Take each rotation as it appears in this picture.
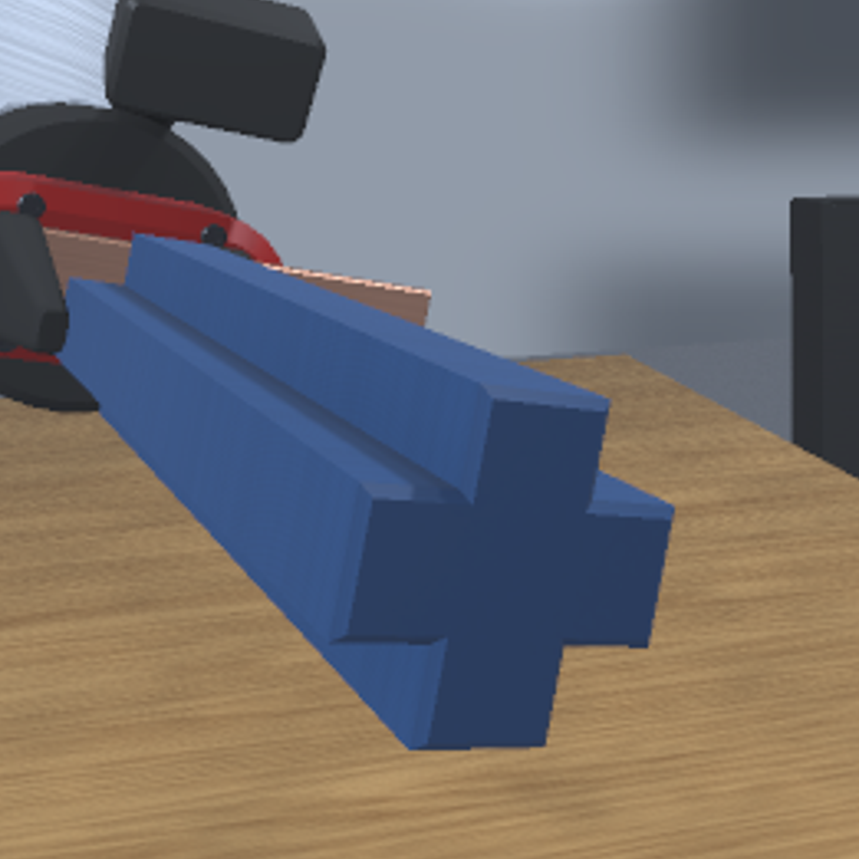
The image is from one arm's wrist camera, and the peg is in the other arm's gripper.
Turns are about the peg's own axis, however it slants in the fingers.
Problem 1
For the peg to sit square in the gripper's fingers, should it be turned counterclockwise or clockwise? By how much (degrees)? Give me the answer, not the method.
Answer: 0 degrees
